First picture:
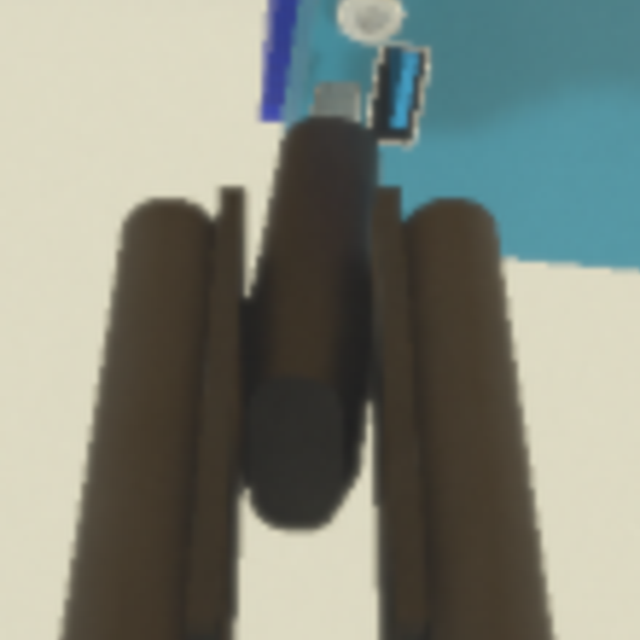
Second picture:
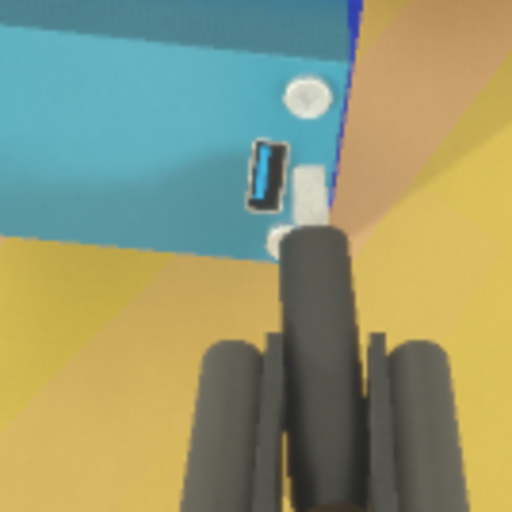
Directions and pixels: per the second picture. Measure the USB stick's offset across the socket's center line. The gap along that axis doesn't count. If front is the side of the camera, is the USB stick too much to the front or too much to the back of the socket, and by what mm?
Too much to the front, 1.3 mm.
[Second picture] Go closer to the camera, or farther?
Farther.
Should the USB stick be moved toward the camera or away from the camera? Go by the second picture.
away from the camera
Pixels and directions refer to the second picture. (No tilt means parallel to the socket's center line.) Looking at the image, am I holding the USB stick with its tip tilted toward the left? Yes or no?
Yes
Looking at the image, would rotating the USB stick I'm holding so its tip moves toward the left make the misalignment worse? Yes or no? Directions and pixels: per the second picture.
Yes
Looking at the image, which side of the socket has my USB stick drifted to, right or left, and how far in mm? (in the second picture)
Right, 6.2 mm
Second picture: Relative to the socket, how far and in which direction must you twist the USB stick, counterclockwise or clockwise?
Twist it 6.8° clockwise.
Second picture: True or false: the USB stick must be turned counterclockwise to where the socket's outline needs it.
False
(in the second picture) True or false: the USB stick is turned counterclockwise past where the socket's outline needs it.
True
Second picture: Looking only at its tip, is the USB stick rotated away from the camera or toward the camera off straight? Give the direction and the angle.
Toward the camera, 14.0°
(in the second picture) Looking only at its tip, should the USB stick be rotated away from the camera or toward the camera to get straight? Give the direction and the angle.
Away from the camera, 14.0°
